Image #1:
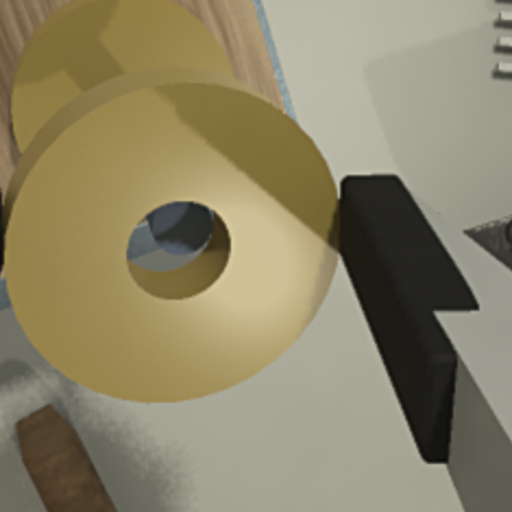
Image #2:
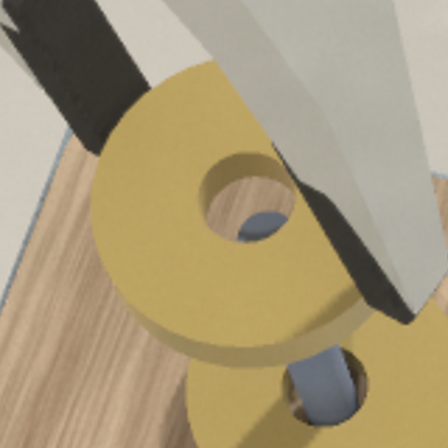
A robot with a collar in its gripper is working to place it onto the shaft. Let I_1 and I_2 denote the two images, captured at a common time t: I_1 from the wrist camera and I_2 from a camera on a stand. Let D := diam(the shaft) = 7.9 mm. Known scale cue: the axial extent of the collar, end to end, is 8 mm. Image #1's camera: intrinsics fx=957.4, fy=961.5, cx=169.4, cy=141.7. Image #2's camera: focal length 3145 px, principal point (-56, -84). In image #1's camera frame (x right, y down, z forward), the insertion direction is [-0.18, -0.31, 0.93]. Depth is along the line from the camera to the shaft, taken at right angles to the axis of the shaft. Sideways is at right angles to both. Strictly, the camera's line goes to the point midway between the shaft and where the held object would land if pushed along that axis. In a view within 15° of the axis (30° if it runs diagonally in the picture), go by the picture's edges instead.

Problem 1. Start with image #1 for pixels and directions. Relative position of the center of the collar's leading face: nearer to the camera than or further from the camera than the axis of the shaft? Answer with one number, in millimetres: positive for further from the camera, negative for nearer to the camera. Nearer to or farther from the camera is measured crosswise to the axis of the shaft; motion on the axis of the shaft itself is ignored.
-2
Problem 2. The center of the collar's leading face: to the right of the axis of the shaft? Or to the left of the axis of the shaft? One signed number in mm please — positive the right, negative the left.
-2
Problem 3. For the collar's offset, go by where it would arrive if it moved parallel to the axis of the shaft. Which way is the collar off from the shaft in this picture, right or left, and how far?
Left, 2 mm
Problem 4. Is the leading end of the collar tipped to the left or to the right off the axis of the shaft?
left
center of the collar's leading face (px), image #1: (164, 225)
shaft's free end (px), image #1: (182, 226)
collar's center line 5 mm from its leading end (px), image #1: (173, 241)
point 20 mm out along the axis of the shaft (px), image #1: (218, 300)
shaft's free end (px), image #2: (267, 238)
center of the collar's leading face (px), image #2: (254, 221)
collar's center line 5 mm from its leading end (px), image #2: (249, 206)
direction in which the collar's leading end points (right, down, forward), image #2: [0.21, 0.47, 0.86]
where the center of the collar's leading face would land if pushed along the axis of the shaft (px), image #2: (255, 224)
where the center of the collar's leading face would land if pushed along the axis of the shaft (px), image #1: (163, 222)
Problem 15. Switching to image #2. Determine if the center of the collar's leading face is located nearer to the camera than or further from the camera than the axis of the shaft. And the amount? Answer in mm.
further, 2 mm
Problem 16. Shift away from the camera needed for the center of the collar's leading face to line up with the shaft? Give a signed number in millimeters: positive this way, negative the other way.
-2
